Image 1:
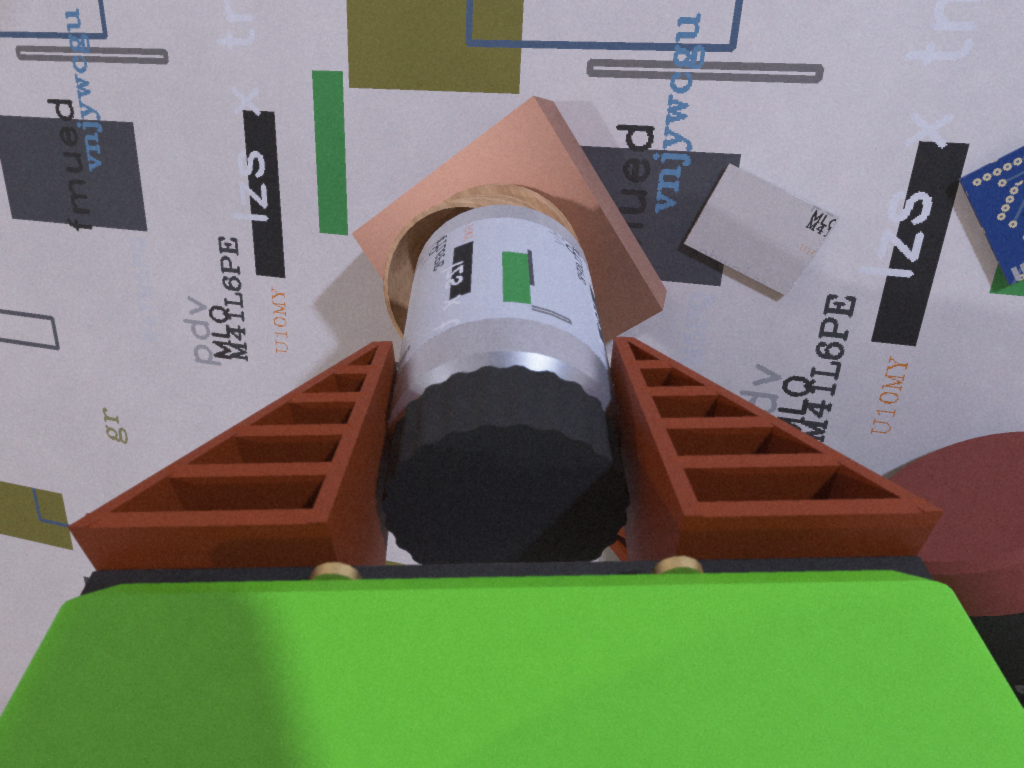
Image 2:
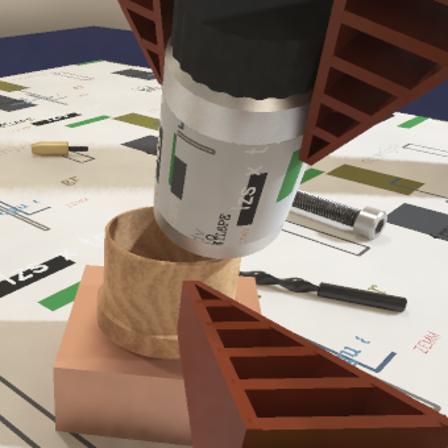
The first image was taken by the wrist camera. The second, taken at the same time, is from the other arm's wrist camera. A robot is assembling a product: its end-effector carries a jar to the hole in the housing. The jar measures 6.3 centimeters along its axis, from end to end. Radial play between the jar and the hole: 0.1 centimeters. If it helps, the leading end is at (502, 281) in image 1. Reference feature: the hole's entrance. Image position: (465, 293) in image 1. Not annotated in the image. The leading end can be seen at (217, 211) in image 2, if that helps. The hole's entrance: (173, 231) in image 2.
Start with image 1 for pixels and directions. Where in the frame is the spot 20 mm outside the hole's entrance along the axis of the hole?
(435, 313)

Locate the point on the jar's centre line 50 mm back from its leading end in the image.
(504, 447)

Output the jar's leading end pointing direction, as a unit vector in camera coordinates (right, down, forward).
[-0.01, -0.64, 0.77]

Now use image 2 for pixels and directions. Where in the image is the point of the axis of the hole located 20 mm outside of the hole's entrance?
(179, 166)

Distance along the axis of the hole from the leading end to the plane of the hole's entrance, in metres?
0.0081 m

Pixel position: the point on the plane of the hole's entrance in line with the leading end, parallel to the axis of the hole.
(213, 237)

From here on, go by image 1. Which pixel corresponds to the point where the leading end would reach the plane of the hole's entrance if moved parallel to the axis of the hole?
(511, 274)

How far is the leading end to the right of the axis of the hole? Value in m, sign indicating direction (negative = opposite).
0.0109

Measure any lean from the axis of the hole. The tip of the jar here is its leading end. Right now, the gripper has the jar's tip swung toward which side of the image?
Left

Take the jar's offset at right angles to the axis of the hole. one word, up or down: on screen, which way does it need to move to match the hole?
down

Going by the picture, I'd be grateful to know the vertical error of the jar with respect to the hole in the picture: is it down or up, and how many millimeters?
Up, 4.9 mm

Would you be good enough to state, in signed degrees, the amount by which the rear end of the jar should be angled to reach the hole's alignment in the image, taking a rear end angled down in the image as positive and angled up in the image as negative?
-20°

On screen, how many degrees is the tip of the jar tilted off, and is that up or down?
20°, up

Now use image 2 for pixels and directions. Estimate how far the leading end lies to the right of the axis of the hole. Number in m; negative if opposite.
0.0119

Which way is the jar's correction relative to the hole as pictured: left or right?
Left
